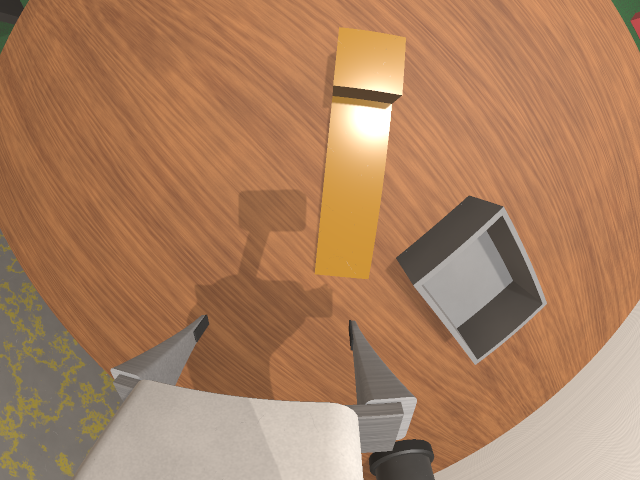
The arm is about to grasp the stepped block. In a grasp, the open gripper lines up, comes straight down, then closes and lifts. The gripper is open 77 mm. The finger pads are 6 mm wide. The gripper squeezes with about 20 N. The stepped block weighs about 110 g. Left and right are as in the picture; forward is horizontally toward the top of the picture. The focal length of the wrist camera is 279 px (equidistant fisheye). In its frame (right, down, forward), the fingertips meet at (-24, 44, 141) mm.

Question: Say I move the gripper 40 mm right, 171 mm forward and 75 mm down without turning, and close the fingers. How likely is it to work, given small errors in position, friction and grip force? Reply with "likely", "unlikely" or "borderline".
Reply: borderline
